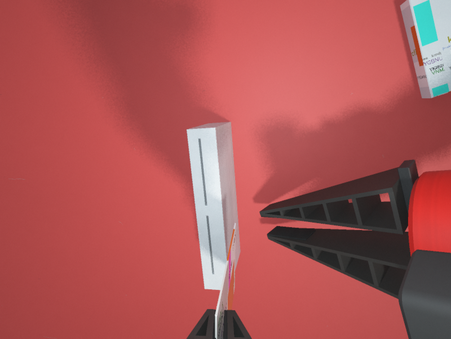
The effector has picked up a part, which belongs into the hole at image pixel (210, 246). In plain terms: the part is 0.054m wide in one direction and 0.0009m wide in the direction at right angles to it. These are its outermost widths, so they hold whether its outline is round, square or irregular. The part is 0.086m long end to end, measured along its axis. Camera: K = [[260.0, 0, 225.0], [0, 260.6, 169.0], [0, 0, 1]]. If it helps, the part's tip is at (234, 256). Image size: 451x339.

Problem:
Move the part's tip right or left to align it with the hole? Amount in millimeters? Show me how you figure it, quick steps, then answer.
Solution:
Tip at (234, 256), hole at (210, 246)
Gap along the axis ≈ 20.2 mm
Pushed straight in, it lands at (239, 242)
Its miss has a component of 25.3 px right
Scale that way ≈ 1.2 px/mm
Offset = 25.3 / 1.2 = 21.1 mm
So: left, 21.1 mm
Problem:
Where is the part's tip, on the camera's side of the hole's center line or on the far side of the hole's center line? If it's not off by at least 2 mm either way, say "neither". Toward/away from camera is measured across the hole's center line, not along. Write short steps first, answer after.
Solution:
Tip at (234, 256), hole at (210, 246)
Gap along the axis ≈ 20.2 mm
Pushed straight in, it lands at (239, 242)
Its miss has a component of 15.3 px towards the camera
Scale that way ≈ 1.05 px/mm
Offset = 15.3 / 1.05 = 14.6 mm
So: camera's side
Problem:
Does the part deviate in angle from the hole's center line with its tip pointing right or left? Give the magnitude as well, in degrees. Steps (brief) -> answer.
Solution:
Tip at (234, 256)
50 mm back along its center line: (226, 305)
If it were straight, that would be at (219, 305)
The difference has a component of 6.5 px right
At about 1.79 px/mm, that's 6.5 / 1.79 = 3.6 mm
Its back end leans asin(3.6 / 50) = 4° that way, so its tip points left
So: left, 4°
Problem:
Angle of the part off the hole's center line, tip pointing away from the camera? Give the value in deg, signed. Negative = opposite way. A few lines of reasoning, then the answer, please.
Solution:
Tip at (234, 256)
50 mm back along its center line: (226, 305)
If it were straight, that would be at (219, 305)
The difference has a component of 2.1 px towards the camera
At about 1.43 px/mm, that's 2.1 / 1.43 = 1.5 mm
Its back end leans asin(1.5 / 50) = 2° that way, so its tip points away from the camera
So: 2
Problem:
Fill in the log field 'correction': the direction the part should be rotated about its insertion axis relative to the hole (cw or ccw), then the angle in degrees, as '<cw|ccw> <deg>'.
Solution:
ccw 5
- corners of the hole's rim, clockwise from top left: (206, 216), (208, 216), (213, 274), (212, 273)
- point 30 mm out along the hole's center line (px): (199, 267)
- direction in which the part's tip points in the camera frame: [0.13, -0.24, 0.96]
